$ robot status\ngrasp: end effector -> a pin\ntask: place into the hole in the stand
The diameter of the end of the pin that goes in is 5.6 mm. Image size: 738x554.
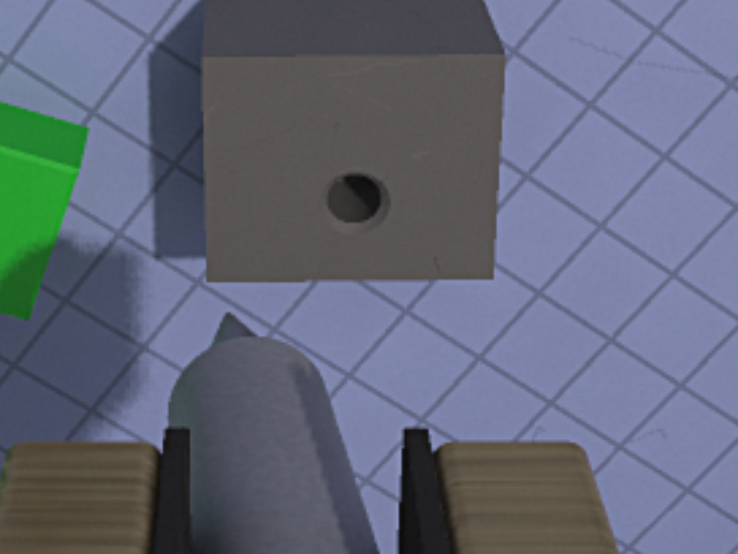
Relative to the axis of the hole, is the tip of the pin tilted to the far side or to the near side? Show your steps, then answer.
If it were straight, the pin would be seen about 35° from end-on
It's seen about 27° from end-on
Its back end leans 35 - 27 = 8° to the near side, so its tip points to the far side
Answer: Far side
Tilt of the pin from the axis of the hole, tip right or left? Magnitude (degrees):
7° left
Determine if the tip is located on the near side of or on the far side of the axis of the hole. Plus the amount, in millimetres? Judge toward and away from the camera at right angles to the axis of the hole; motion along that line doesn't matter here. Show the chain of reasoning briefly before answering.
Tip at (228, 316), hole at (354, 203)
Gap along the axis ≈ 35.9 mm
Pushed straight in, it lands at (232, 136)
Its miss has a component of 73.6 px to the near side
Scale that way ≈ 7.37 px/mm
Offset = 73.6 / 7.37 = 10.0 mm
Answer: 10.0 mm to the near side
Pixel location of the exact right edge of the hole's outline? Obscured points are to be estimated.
(382, 201)
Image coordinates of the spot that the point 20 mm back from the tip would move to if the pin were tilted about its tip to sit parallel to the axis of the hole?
(225, 462)
